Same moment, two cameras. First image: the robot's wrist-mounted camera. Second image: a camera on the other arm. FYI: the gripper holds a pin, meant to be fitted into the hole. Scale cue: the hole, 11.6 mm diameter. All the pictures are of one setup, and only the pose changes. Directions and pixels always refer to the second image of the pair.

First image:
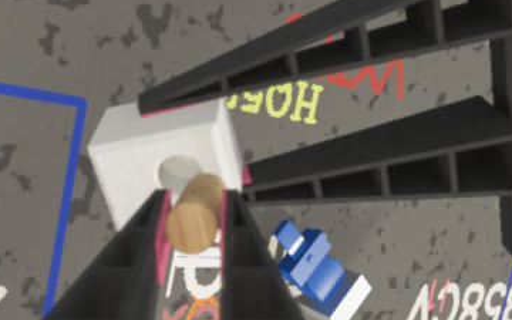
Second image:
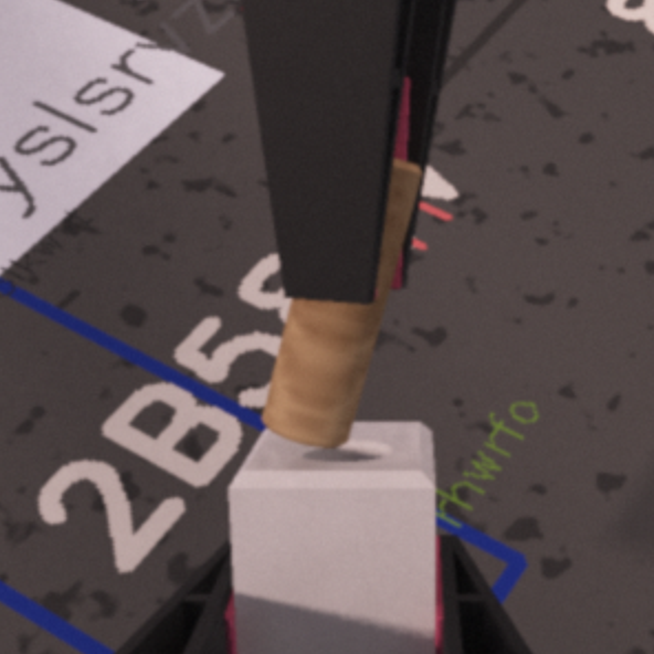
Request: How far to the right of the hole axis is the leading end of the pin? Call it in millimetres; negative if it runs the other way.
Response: -5
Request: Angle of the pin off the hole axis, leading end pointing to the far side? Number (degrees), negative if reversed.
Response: 4
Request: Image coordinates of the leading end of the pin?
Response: [304, 433]

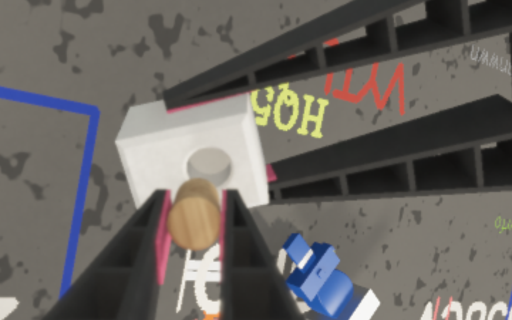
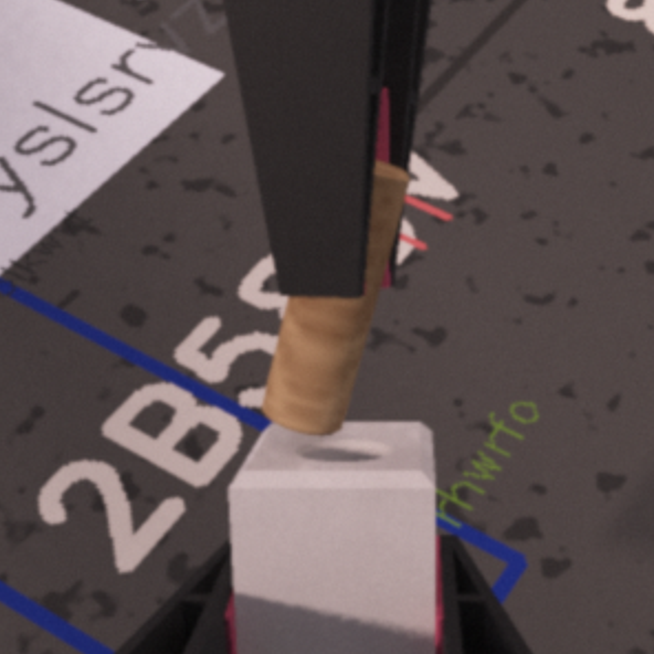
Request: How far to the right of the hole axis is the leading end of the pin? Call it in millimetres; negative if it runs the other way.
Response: -6
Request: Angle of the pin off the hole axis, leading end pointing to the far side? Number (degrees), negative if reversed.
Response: 8
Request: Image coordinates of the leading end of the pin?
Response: [301, 420]

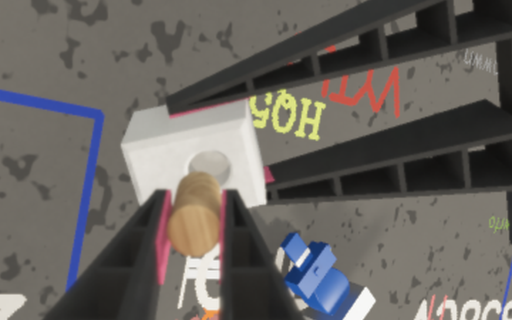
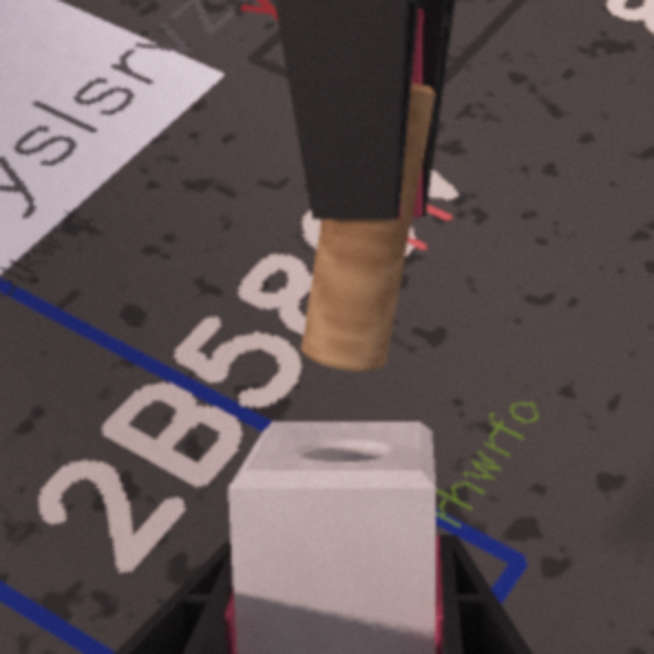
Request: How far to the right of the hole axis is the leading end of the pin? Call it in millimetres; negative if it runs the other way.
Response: 0
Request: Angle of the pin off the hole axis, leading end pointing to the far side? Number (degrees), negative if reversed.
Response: 5
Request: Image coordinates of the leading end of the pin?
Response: [342, 360]

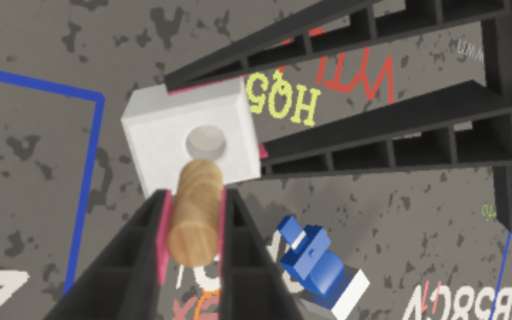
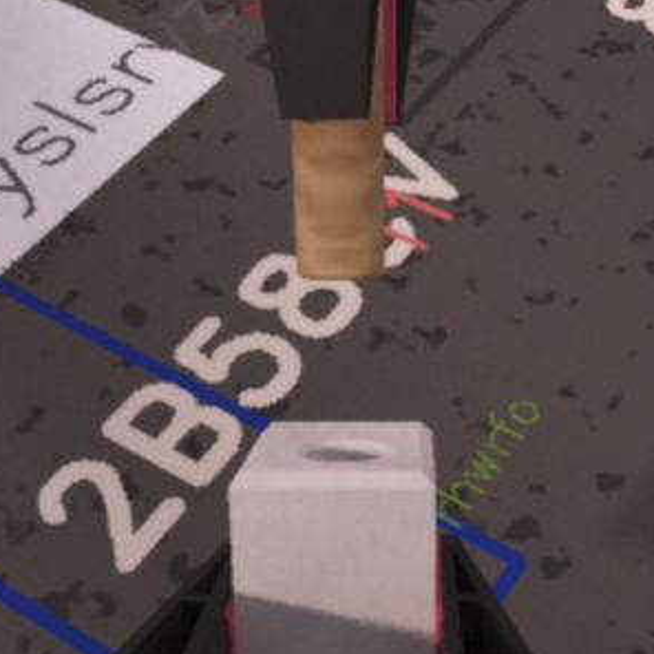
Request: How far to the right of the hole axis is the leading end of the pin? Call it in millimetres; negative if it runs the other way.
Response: 0
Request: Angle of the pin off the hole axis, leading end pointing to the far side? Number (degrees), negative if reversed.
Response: 0
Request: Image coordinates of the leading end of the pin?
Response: [341, 277]

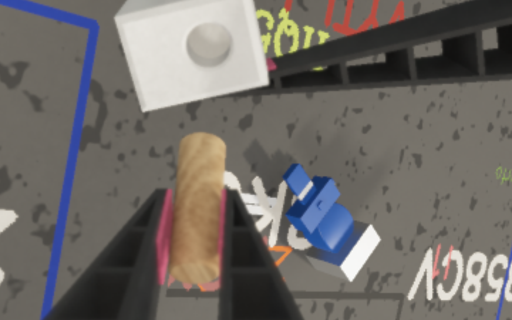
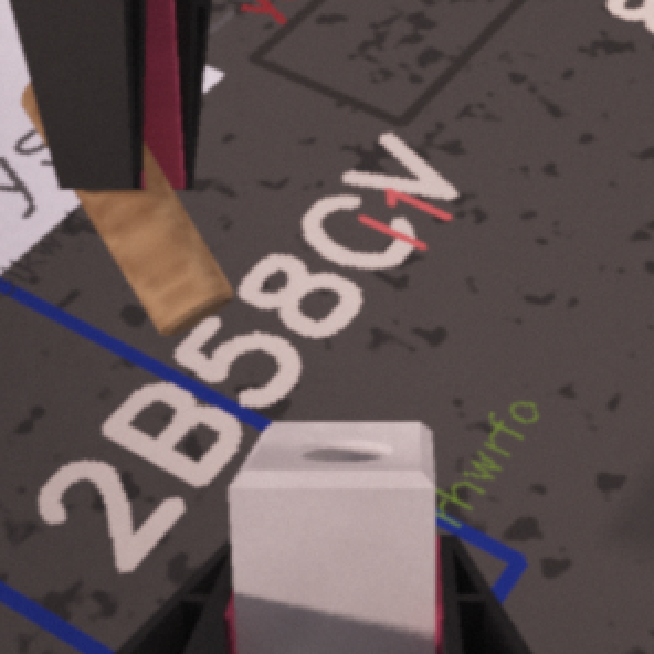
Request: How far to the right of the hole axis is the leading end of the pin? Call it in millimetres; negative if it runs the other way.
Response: -19
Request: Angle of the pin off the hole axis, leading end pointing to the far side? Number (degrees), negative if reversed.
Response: -13
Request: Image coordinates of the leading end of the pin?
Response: [199, 317]
